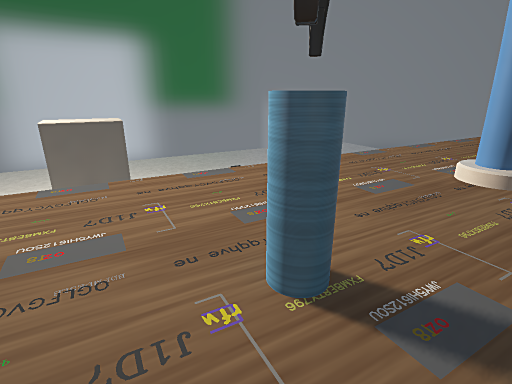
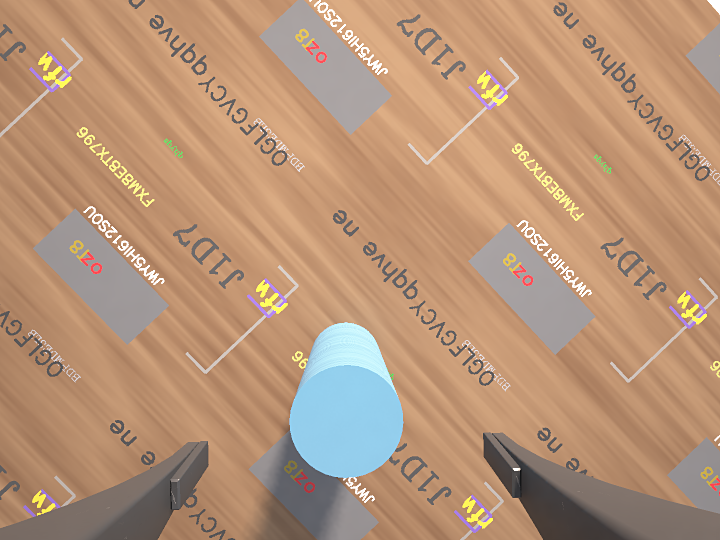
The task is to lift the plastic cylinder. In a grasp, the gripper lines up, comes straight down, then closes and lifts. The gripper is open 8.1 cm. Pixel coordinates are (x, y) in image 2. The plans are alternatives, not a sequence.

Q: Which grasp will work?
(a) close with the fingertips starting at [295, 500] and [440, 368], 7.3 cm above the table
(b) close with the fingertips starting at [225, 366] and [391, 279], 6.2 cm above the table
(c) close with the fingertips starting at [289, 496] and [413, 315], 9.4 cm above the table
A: (c)

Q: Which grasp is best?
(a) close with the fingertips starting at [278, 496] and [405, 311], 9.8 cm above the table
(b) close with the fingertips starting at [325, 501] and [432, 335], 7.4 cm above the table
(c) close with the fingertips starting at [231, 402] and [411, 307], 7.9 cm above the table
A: (a)

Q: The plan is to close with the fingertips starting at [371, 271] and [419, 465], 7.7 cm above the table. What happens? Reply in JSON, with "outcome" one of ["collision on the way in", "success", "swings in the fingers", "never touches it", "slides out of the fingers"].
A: {"outcome": "slides out of the fingers"}

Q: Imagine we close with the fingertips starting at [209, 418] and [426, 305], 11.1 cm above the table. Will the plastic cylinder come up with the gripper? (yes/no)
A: no
